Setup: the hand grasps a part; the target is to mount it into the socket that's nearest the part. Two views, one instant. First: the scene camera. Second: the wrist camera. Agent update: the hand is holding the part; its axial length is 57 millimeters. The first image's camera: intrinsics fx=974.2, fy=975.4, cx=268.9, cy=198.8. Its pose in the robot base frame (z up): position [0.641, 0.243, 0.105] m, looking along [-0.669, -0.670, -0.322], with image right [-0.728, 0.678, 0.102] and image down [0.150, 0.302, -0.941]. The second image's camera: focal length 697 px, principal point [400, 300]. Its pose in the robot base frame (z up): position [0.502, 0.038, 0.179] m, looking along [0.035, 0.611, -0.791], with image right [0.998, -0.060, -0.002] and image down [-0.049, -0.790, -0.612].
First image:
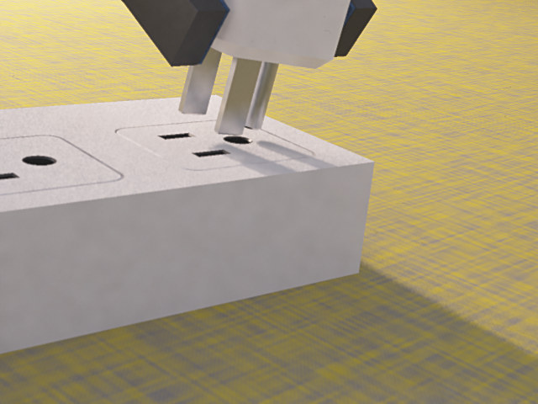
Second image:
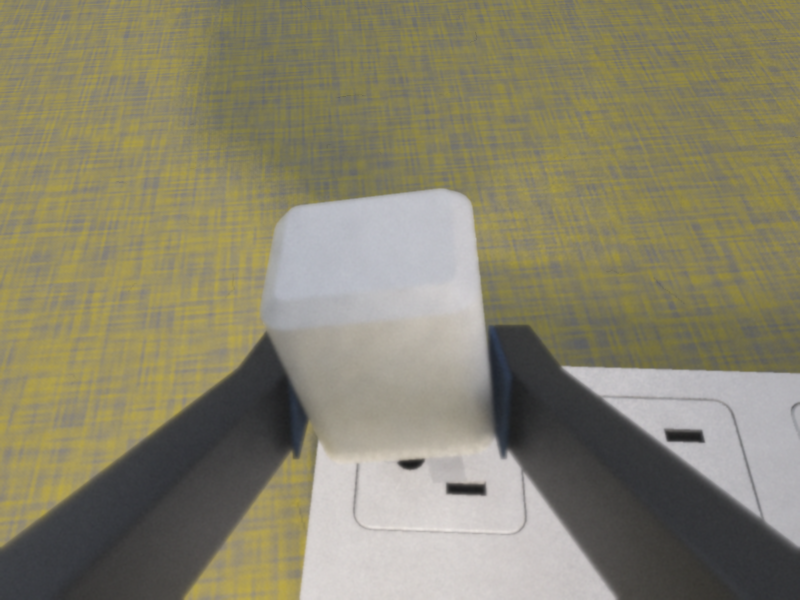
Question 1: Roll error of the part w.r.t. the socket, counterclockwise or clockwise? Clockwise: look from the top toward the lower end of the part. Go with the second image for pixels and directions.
counterclockwise
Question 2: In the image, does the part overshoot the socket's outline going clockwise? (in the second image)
No.
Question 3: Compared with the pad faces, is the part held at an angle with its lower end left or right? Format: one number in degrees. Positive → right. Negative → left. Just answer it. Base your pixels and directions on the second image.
9.0
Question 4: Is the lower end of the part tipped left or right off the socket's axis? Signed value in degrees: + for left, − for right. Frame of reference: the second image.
-9.2
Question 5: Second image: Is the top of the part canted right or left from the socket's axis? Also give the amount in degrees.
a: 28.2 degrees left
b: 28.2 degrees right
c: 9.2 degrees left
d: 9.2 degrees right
c
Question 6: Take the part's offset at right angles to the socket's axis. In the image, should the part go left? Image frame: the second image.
No
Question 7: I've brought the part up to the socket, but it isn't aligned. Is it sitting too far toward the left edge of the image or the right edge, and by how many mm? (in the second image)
The left edge, 3.5 mm
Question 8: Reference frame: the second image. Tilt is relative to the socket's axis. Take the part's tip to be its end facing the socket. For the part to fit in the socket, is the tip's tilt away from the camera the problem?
No
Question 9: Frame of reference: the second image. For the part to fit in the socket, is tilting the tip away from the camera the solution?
Yes
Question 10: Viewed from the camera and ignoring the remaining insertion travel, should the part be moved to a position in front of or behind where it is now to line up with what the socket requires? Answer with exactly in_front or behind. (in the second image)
behind
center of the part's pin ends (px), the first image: [228, 125]
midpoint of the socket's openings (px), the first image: [214, 142]
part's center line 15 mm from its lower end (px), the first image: [247, 55]
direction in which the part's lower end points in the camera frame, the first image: [-0.26, 0.93, 0.27]
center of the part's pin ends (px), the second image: [422, 451]
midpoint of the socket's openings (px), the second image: [439, 456]
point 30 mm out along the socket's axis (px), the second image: [447, 377]
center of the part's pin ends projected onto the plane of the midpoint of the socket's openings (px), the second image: [421, 458]
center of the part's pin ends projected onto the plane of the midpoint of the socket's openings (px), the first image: [227, 140]
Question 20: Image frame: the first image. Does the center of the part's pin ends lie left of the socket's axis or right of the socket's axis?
right
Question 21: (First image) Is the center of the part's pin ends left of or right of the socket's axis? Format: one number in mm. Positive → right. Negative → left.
2.6
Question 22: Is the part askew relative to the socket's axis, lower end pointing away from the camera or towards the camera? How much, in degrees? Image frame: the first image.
2.3 degrees towards
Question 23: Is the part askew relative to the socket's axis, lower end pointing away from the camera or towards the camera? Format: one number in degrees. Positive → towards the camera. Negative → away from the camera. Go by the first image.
2.3
